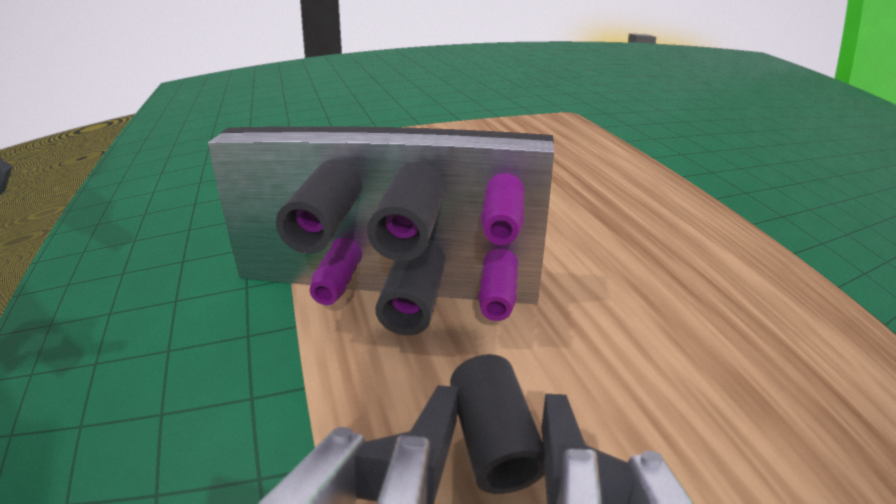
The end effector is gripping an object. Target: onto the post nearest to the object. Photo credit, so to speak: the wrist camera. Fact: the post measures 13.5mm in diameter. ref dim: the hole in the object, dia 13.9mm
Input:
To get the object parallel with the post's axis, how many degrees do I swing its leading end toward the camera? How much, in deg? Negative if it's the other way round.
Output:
+1
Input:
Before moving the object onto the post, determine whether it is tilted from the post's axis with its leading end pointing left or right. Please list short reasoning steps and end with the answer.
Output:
Leading end at [481, 377]
30 mm back along its center line: [508, 459]
If it were straight, that would be at [470, 461]
The difference has a component of 38.0 px right
At about 4.0 px/mm, that's 38.0 / 4.0 = 9.5 mm
Its tail end leans asin(9.5 / 30) = 18° that way, so its leading end points left
So: Left
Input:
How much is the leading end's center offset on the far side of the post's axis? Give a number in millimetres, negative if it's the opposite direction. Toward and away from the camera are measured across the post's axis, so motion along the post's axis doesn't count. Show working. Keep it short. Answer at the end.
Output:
Leading end at [481, 377], post at [496, 309]
Gap along the axis ≈ 30.8 mm
Pushed straight on, it lands at [489, 311]
Its miss has a component of 2.8 px away from the camera
Scale that way ≈ 2.32 px/mm
Offset = 2.8 / 2.32 = 1.2 mm
So: +1.2
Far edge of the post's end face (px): [494, 321]
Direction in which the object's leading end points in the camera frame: [-0.18, -0.52, 0.83]
